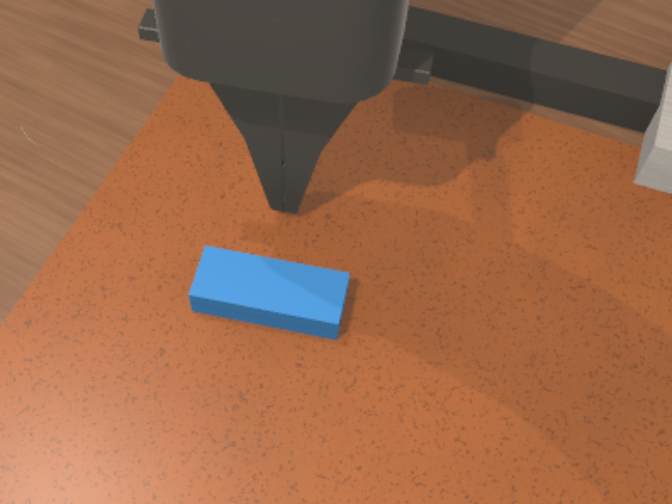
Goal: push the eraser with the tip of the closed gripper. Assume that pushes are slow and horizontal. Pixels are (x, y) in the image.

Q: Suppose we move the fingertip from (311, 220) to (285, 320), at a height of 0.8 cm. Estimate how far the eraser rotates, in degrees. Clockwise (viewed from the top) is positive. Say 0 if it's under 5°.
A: 33

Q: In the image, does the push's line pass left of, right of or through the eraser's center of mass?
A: Right of it

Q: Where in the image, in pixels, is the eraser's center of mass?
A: (270, 292)
